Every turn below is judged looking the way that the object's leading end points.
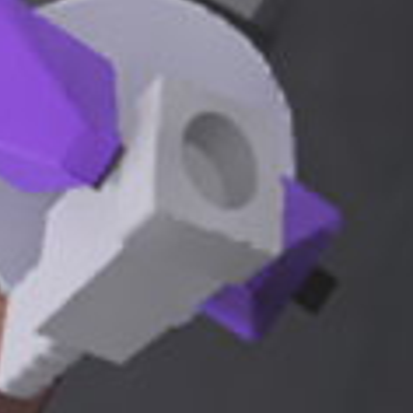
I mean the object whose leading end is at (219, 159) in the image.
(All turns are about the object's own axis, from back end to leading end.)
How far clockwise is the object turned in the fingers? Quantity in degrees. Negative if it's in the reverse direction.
+15.8
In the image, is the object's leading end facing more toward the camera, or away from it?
Toward
